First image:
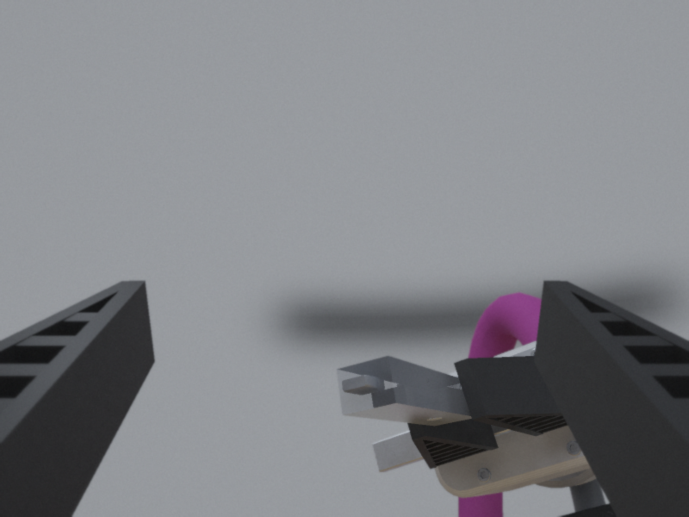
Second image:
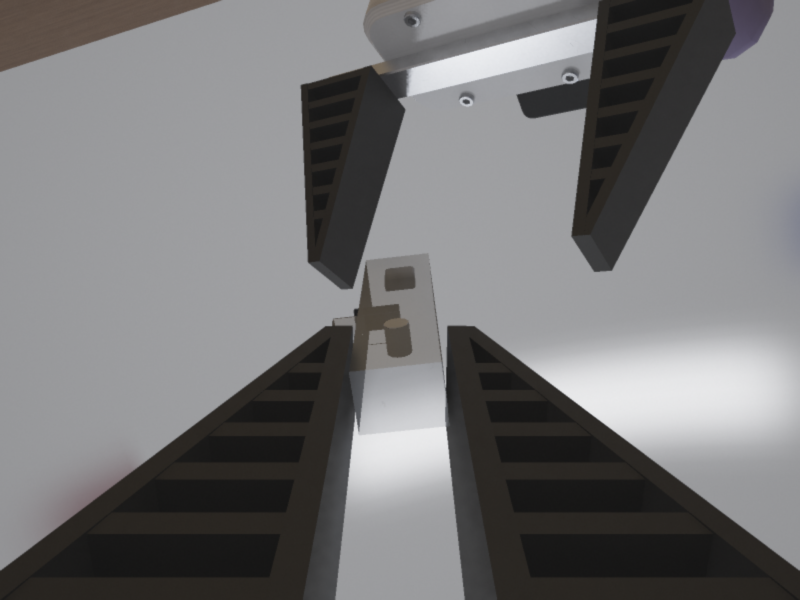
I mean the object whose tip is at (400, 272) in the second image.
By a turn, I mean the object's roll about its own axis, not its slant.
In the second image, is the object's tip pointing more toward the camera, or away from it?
Away
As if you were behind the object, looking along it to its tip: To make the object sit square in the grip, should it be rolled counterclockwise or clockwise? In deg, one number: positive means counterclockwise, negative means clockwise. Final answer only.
-7
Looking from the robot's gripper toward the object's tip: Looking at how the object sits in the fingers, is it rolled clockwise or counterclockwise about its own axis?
Counterclockwise
